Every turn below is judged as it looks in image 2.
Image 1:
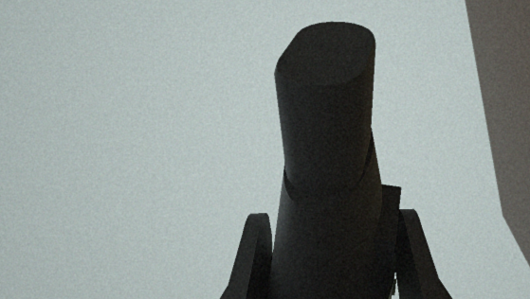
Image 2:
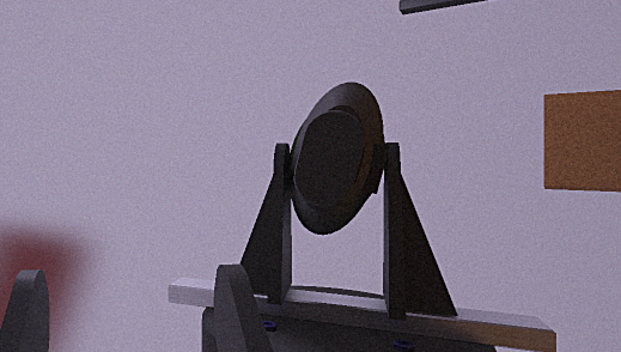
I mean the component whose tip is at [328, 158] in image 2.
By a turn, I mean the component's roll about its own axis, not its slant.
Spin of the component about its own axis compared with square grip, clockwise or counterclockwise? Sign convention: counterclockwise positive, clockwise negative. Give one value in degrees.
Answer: -13
